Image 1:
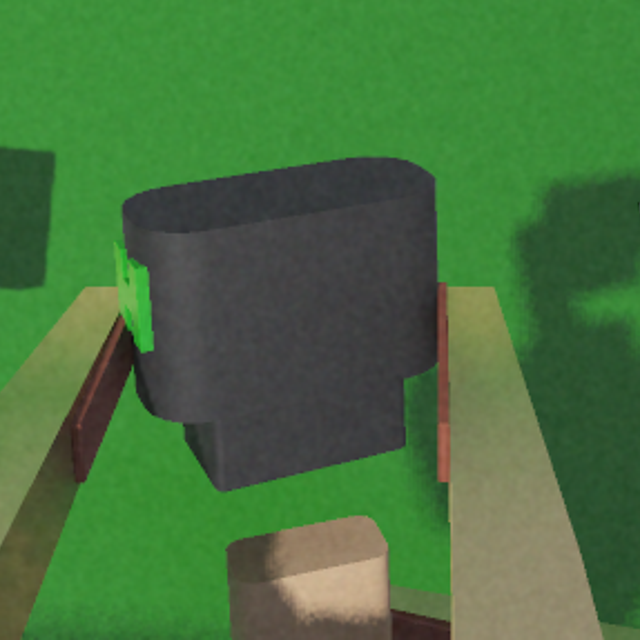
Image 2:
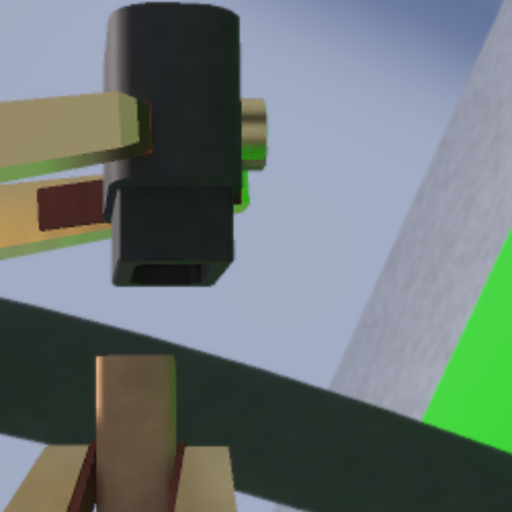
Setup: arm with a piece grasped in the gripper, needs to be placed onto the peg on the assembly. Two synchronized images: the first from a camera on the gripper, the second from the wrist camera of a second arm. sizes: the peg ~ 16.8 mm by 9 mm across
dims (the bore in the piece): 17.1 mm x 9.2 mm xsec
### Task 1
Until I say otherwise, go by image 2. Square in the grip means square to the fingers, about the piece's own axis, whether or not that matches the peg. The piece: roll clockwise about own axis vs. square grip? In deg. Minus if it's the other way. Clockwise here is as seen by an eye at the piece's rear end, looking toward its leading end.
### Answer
-25
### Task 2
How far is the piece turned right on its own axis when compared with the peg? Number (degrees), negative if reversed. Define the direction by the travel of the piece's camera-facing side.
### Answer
+6
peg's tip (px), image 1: x=307, y=548
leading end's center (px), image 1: x=294, y=443
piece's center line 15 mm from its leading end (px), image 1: x=288, y=316
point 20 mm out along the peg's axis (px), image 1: x=298, y=379
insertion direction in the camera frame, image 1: [0.02, 0.97, 0.25]
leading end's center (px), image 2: x=169, y=274
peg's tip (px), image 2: x=137, y=361
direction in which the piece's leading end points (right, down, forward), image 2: [0.02, 0.99, -0.16]
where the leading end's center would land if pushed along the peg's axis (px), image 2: x=170, y=360
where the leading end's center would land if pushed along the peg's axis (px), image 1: x=298, y=529
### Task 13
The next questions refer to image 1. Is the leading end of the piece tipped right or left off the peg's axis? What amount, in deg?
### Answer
0°
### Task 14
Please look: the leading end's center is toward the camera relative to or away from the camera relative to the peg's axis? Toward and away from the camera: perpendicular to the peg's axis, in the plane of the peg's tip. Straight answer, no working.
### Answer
away
